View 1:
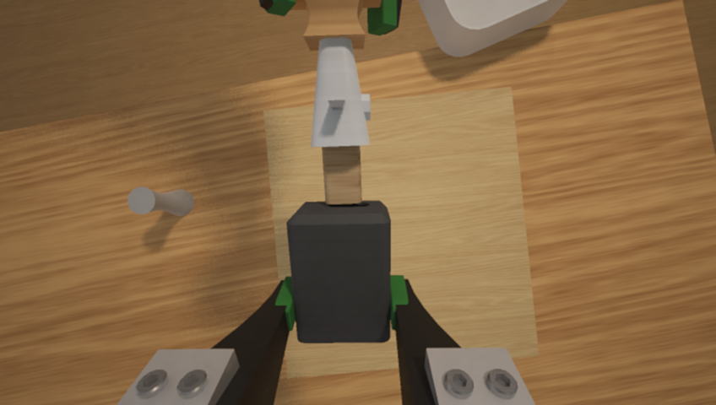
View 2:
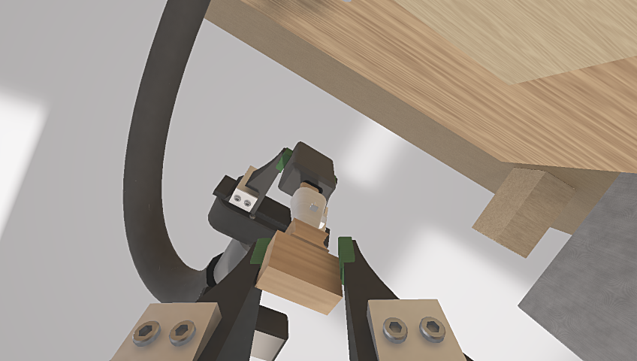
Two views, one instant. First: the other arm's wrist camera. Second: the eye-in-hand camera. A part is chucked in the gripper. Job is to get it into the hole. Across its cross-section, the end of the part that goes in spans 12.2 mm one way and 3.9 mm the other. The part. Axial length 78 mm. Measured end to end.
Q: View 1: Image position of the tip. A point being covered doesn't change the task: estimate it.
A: (343, 202)

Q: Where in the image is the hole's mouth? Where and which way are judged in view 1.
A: (348, 204)

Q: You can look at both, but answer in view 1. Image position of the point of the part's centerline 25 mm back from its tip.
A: (339, 124)

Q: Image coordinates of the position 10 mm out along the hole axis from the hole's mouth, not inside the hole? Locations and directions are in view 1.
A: (347, 175)

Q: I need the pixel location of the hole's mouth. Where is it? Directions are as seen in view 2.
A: (312, 187)

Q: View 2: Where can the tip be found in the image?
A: (309, 187)

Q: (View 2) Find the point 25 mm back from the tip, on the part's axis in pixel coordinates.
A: (307, 209)

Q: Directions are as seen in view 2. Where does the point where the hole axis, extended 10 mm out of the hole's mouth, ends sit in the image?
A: (311, 195)

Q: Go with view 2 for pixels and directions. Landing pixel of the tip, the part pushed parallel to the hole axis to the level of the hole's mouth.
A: (309, 187)

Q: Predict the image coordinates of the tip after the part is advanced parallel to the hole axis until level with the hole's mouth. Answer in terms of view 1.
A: (343, 205)

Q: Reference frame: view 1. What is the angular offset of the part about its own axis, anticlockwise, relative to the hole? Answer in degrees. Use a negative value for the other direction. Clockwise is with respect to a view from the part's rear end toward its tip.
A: 3

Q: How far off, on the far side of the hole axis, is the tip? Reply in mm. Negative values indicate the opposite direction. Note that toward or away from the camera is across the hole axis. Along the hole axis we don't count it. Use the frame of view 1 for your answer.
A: -0.6

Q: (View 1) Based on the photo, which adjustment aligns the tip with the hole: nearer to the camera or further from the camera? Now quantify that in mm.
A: Further, 0.6 mm

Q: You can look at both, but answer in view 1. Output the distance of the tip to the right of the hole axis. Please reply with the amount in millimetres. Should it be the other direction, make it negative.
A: -1.7

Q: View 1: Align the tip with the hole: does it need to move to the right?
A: Yes

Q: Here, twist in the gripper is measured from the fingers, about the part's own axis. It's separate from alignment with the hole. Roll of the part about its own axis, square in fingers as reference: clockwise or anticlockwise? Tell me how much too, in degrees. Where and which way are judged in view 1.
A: Clockwise, 32 degrees

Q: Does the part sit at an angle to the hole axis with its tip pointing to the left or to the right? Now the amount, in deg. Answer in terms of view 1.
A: Right, 1 degree
